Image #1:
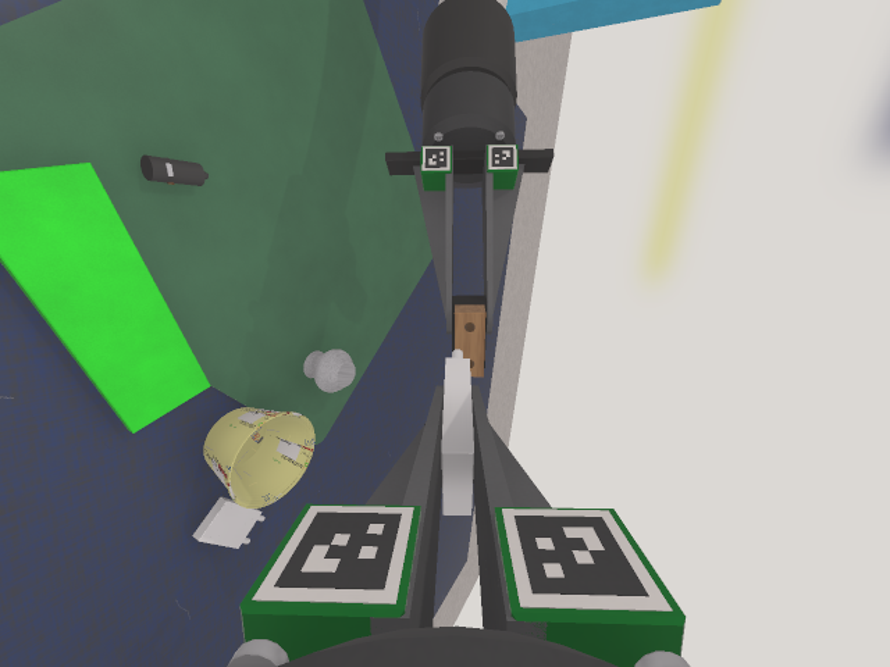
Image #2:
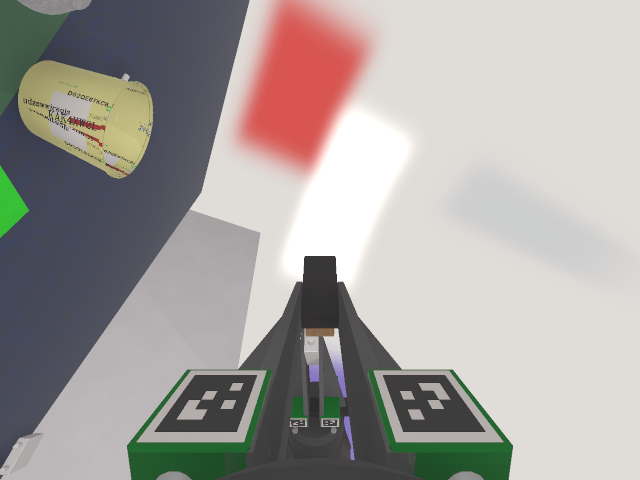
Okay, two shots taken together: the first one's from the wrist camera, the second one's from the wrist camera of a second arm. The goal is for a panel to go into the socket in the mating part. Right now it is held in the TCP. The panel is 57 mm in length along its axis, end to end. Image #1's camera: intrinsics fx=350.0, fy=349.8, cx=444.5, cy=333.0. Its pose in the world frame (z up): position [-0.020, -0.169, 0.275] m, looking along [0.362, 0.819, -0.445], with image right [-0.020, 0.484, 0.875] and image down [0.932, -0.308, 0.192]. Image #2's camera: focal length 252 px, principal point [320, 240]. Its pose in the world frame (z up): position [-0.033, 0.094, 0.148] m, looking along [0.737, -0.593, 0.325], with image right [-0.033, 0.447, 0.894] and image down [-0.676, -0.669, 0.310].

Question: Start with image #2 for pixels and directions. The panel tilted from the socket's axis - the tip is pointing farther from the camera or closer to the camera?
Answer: Closer

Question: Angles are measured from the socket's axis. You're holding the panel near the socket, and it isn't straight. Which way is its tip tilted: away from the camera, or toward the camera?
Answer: toward

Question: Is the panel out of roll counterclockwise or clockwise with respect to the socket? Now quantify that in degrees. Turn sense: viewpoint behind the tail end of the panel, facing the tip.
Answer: Clockwise, 0.4°

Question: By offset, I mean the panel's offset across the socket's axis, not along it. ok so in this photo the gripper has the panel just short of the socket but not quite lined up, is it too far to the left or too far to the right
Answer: too far to the left

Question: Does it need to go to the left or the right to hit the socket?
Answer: right

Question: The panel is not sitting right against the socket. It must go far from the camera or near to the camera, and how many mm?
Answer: Near to the camera, by 2.6 mm.

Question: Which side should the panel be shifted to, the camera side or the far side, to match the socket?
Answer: The camera side, 2.6 mm.

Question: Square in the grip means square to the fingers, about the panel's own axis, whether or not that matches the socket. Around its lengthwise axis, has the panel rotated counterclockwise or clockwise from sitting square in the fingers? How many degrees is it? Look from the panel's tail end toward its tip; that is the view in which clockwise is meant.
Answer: Clockwise, 0.4°
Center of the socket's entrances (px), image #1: [469, 346]
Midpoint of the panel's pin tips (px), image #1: [457, 371]
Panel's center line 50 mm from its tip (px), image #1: [457, 467]
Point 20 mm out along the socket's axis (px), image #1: [470, 365]
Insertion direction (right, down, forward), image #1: [0.04, -0.39, 0.92]
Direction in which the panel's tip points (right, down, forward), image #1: [0.03, -0.54, 0.84]
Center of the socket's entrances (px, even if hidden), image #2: [320, 307]
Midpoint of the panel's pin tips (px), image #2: [310, 321]
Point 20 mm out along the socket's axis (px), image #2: [320, 323]
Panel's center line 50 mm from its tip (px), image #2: [313, 341]
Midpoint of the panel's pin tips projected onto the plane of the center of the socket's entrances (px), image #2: [310, 303]
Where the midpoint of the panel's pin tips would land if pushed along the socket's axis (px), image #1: [457, 350]
